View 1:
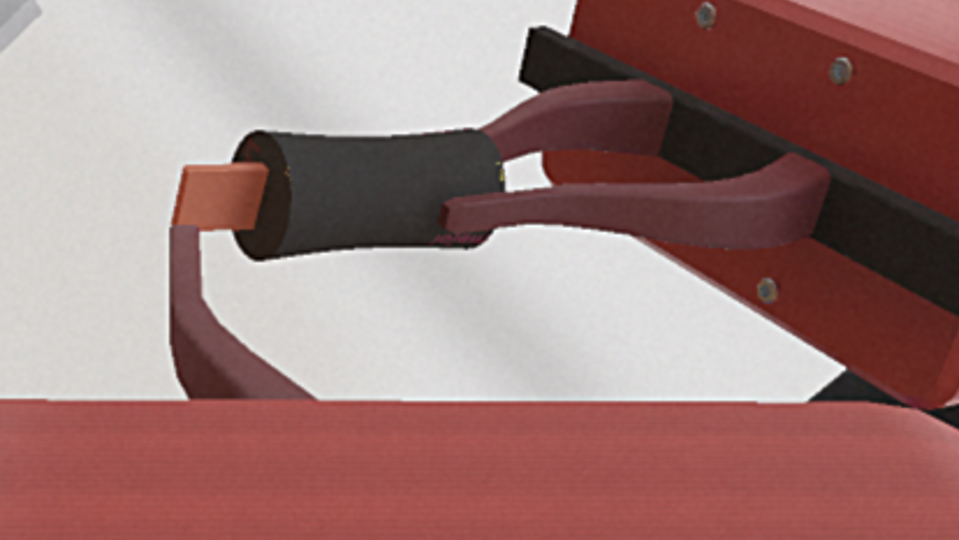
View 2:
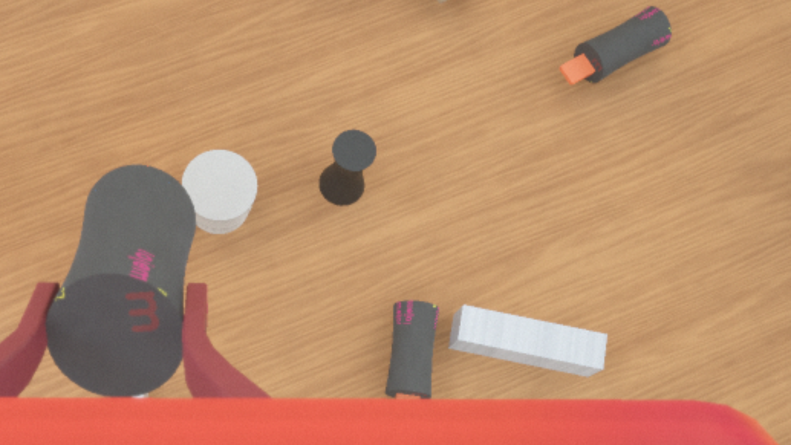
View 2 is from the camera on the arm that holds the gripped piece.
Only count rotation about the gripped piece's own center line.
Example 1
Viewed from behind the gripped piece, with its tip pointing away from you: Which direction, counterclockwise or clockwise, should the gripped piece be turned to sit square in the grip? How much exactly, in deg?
6° clockwise
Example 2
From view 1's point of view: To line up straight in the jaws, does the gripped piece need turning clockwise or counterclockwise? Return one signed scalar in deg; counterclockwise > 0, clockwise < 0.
6
